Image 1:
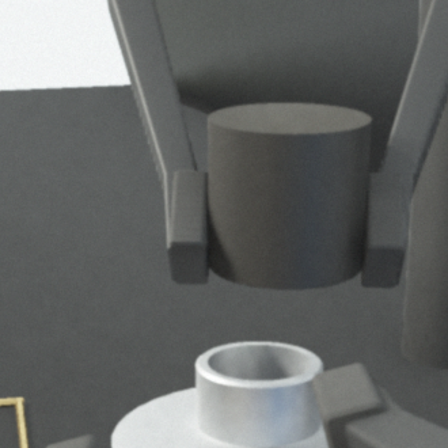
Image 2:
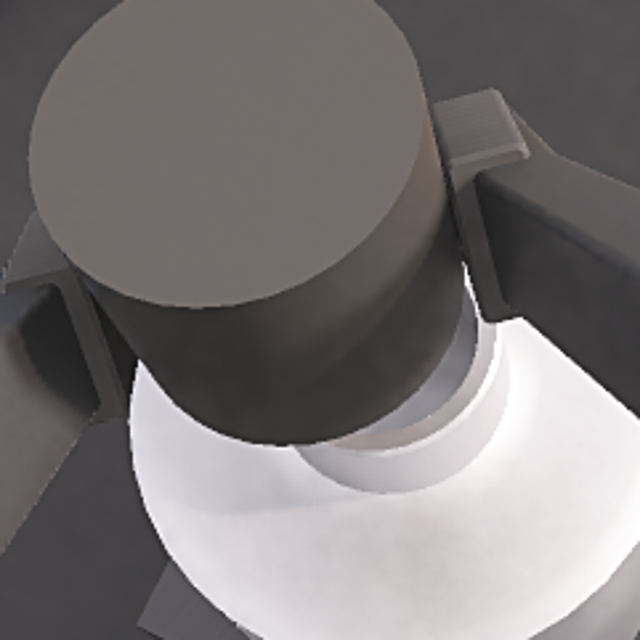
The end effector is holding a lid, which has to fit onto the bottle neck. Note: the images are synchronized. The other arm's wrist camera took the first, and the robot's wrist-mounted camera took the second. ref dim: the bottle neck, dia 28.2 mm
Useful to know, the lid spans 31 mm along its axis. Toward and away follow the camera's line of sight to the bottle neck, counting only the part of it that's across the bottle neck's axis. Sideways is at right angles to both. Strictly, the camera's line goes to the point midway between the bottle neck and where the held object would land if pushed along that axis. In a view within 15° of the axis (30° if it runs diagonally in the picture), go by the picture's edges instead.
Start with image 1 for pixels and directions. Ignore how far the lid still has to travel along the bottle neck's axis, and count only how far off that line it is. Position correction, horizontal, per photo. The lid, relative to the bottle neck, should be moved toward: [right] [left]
Left

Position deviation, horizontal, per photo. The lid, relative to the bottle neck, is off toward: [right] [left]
Right

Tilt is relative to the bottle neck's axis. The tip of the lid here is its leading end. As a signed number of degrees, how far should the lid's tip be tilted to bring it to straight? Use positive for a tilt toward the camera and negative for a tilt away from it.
+2°

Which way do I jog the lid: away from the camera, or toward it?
toward
